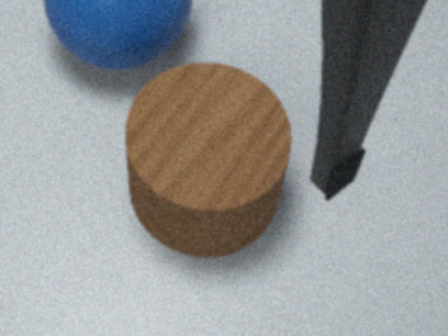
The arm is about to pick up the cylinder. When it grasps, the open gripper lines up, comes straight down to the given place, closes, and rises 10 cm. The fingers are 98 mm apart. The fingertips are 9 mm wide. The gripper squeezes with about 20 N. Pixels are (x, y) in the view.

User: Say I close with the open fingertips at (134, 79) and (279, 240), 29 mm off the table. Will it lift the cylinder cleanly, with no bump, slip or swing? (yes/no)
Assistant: yes
